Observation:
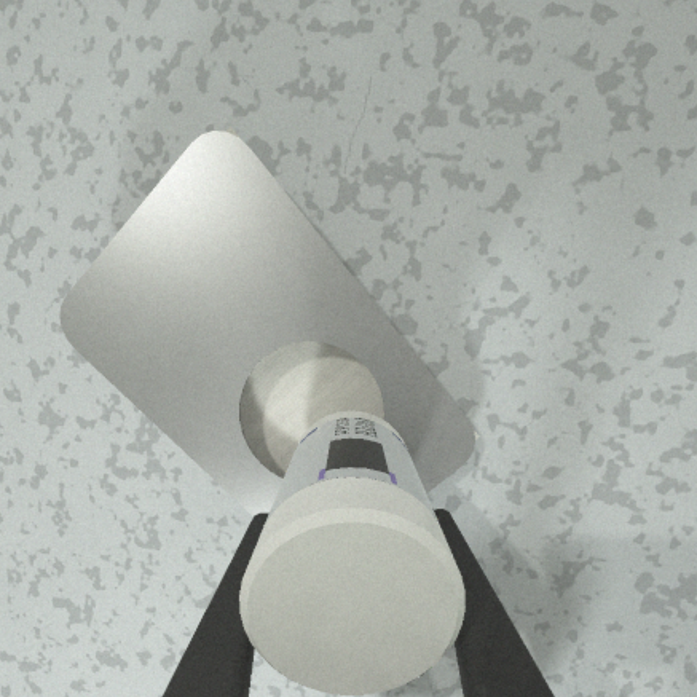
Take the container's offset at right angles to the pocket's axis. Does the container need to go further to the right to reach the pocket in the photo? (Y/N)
N

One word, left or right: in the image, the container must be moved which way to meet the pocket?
left

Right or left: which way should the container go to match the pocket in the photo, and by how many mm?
Left, 17.8 mm

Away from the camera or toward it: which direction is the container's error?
Away from the camera.

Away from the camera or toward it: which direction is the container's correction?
Toward the camera.

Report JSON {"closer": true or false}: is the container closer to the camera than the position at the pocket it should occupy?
{"closer": false}
